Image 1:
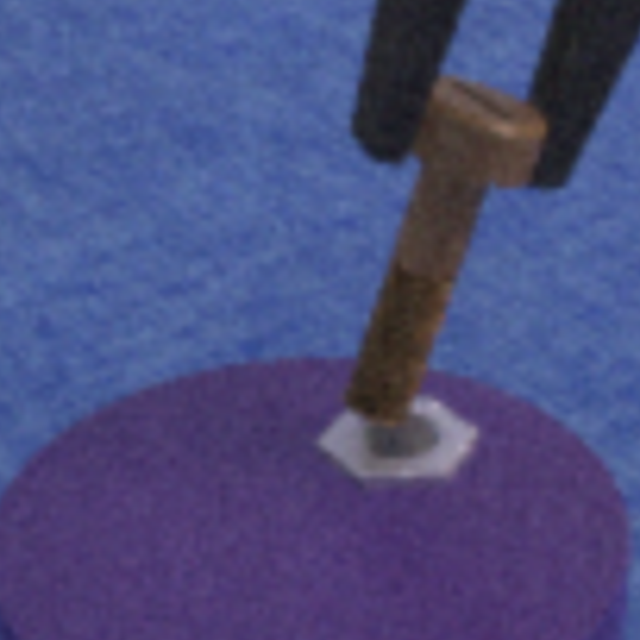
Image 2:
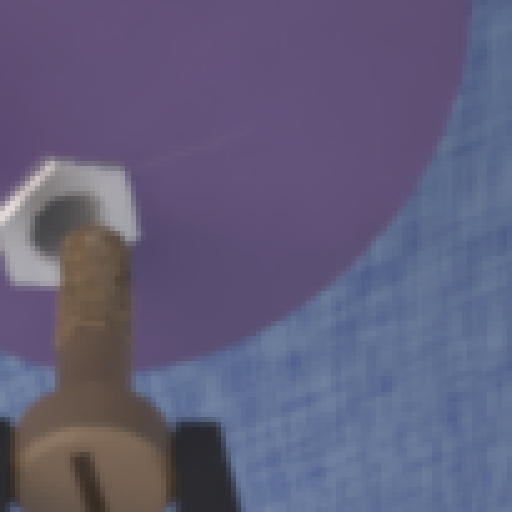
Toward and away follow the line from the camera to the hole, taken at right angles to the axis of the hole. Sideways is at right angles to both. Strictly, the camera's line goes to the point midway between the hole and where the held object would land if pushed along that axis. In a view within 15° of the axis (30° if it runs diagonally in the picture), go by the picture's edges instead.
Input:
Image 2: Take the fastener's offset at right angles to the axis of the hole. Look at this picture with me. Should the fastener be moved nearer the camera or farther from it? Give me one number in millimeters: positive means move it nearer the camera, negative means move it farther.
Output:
+2.9 mm
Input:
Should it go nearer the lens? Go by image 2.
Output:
Yes
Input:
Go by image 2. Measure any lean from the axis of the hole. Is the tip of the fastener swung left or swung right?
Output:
It's swung right.
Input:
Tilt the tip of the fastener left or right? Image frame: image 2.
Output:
Left
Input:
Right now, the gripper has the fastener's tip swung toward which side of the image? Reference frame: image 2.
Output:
Right
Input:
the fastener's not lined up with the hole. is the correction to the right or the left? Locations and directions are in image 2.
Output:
to the left
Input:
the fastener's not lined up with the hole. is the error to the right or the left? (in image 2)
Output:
to the right
